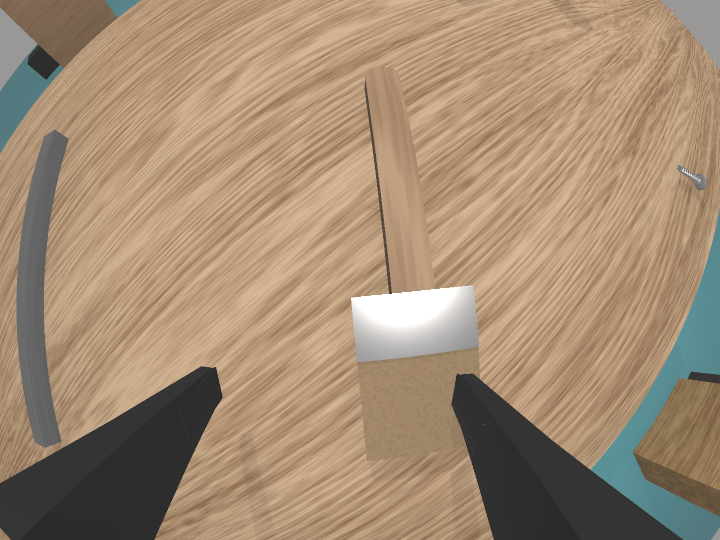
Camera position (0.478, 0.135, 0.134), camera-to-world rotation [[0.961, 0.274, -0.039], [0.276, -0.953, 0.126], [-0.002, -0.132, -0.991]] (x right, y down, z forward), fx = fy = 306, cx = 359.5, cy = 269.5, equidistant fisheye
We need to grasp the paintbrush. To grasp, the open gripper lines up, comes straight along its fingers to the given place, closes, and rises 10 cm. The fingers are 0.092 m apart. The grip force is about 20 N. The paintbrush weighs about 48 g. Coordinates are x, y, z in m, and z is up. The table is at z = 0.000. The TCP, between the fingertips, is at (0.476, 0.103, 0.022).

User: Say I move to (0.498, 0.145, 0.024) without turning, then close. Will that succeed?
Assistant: No
